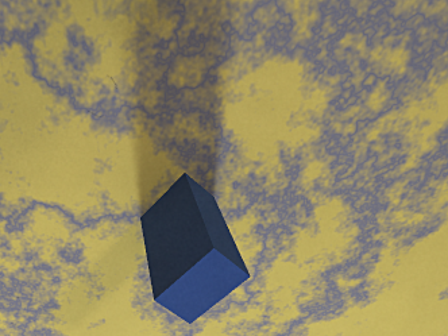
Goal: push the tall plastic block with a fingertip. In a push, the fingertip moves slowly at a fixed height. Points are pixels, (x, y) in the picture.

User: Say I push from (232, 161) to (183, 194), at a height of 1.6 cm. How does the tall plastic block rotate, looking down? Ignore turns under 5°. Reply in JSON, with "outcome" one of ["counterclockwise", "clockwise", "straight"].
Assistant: {"outcome": "counterclockwise"}
